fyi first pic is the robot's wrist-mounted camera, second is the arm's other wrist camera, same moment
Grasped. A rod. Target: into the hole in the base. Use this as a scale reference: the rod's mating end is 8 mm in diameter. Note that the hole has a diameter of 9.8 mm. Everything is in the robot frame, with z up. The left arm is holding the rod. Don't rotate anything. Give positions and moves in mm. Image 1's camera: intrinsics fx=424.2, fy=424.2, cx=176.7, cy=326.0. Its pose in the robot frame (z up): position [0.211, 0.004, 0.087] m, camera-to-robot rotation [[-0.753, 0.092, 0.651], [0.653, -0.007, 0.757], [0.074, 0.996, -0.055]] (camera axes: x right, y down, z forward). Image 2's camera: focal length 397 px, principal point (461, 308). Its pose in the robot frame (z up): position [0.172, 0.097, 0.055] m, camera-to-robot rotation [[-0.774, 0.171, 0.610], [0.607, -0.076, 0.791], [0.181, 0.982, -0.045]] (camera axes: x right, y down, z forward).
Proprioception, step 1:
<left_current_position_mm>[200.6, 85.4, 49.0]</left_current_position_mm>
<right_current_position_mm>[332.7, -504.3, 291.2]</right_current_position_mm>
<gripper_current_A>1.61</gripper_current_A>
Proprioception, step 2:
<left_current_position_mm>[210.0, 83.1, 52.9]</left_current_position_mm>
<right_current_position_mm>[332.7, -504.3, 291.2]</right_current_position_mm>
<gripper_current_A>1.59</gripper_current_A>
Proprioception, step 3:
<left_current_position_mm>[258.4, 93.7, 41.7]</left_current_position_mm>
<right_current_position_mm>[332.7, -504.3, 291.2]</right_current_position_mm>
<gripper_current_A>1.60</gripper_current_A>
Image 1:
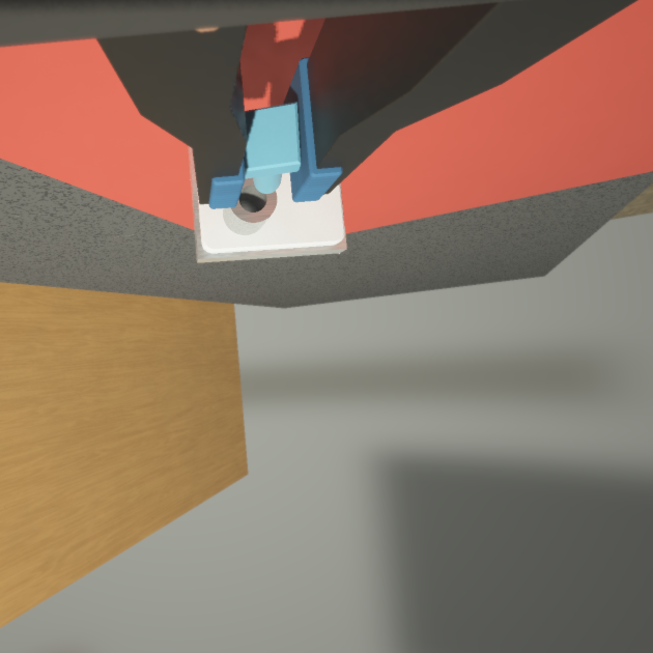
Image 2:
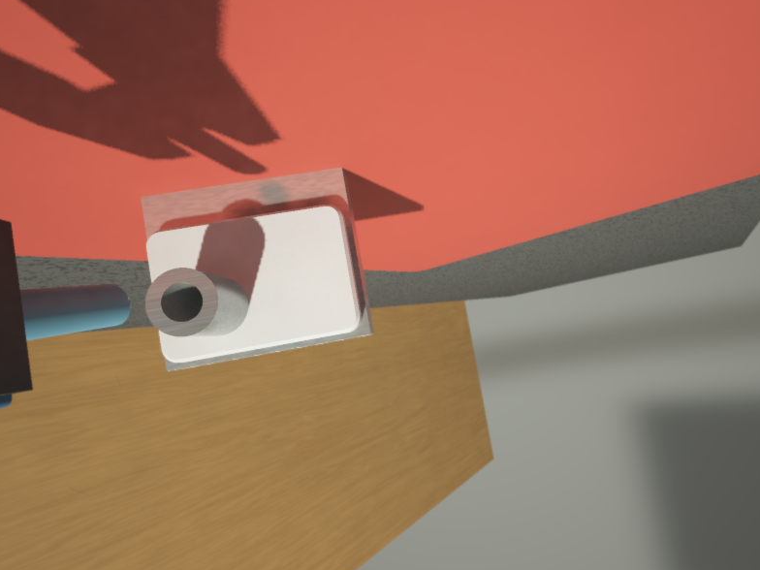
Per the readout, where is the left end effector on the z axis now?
41.7 mm
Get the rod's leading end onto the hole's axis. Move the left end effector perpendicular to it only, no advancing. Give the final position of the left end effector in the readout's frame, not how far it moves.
[258.4, 93.7, 39.7]
